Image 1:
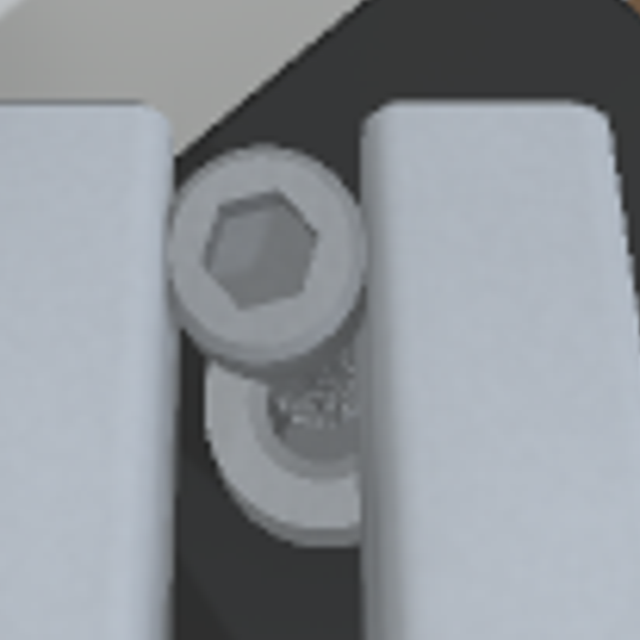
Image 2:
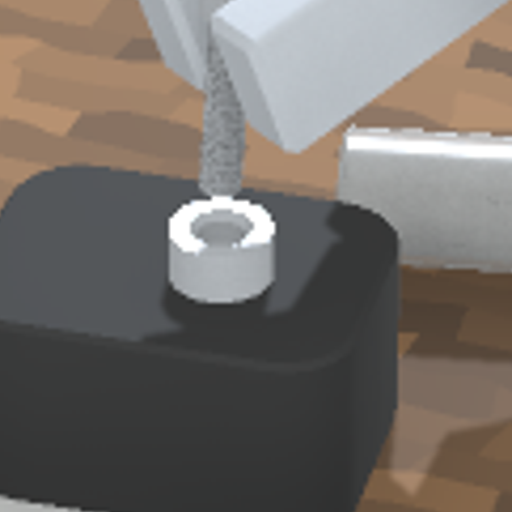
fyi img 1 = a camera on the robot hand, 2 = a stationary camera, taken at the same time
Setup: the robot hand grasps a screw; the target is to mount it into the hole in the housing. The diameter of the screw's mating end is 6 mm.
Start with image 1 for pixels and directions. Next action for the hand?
Swing the screw's tail end 3.4° right and 2.4° up in the image, pivoting on its tip. Then guide it straight in.
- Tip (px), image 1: (320, 376)
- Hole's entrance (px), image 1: (322, 399)
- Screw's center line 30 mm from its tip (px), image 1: (268, 266)
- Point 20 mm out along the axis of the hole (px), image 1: (315, 322)
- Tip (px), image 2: (220, 186)
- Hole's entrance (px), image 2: (220, 227)
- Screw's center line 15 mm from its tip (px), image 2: (226, 93)
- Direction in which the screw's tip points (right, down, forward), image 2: [-0.10, 0.81, 0.58]
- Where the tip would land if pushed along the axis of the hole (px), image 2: (220, 227)
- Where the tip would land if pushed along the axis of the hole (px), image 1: (322, 399)
